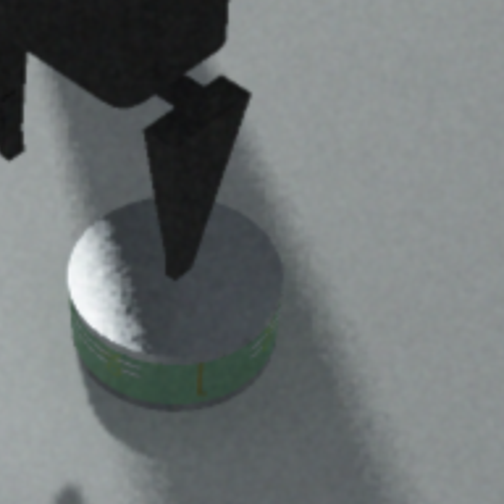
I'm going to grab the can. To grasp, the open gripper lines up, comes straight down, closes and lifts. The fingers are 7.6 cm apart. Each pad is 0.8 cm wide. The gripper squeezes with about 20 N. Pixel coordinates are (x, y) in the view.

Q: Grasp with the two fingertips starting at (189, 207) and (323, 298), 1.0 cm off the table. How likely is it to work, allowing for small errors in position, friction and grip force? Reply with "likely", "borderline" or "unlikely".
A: unlikely
